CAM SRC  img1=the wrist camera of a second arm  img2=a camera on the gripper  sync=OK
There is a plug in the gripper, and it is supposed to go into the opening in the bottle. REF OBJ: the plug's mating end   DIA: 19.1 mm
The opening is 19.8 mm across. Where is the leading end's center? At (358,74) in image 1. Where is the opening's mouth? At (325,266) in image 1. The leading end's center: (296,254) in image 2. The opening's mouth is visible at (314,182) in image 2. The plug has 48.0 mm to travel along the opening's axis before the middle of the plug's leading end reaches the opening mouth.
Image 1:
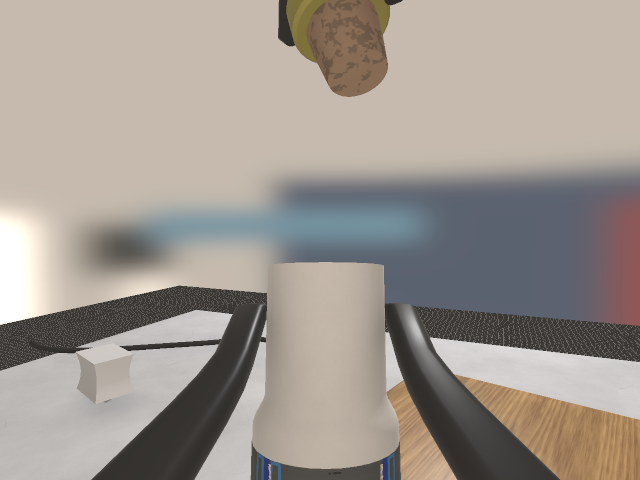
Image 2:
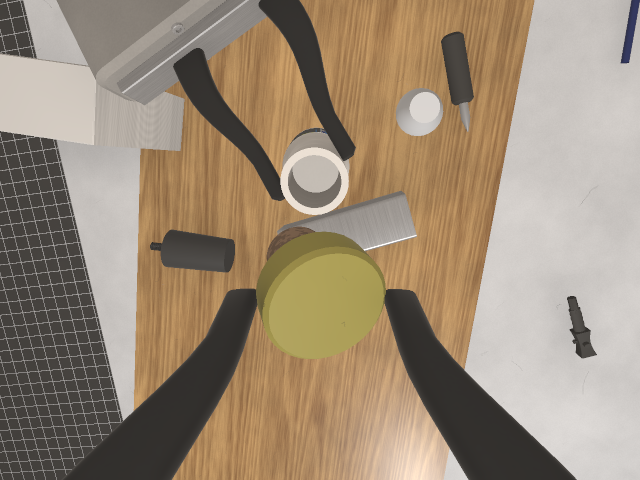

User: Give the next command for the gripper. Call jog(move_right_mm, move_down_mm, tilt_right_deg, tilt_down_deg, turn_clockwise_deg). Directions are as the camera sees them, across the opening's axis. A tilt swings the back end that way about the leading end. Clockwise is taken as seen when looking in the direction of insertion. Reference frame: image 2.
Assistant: jog(4.0, -8.8, -18, -4, 0)
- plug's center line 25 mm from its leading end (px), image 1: (334,5)
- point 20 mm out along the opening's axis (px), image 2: (313,195)
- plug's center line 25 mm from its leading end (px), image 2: (327,306)
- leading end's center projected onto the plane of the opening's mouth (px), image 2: (304,205)
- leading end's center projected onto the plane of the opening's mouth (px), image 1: (360,267)
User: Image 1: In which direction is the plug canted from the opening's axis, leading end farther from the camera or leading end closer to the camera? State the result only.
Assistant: closer
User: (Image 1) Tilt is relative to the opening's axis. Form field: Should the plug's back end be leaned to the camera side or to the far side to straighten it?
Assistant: The back end should be leaned 13° to the camera side.
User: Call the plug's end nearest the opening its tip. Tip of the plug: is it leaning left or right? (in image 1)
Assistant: Right.
